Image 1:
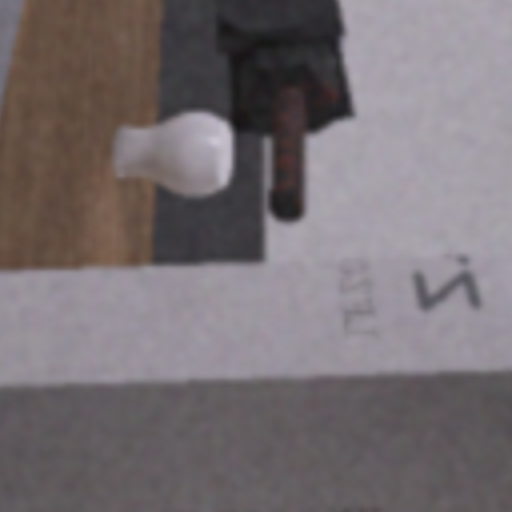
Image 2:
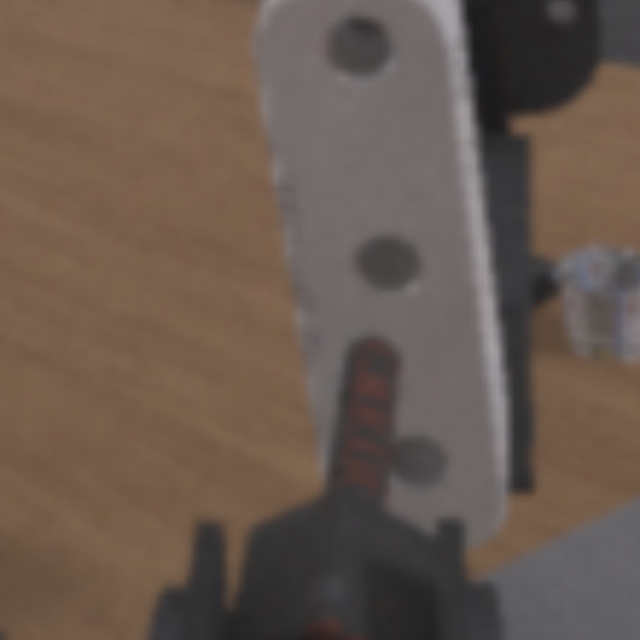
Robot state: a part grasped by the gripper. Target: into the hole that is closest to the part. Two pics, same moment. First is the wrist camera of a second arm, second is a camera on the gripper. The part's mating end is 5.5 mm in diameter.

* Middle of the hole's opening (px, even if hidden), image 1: (262, 324)
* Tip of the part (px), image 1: (287, 209)
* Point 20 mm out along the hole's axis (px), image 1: (261, 209)
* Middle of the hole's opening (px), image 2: (388, 266)
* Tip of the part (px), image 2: (372, 358)
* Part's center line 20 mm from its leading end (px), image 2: (352, 517)
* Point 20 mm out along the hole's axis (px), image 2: (374, 394)
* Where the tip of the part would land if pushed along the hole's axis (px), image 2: (387, 237)
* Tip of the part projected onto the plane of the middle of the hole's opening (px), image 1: (293, 322)

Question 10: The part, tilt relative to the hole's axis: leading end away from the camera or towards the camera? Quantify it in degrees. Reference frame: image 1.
0.2° away

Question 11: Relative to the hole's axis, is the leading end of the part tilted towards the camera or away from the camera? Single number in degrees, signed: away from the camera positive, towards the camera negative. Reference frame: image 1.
+0.2

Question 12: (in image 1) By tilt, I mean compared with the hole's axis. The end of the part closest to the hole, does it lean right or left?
It leans left.

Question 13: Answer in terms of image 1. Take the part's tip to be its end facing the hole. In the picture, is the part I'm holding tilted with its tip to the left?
Yes
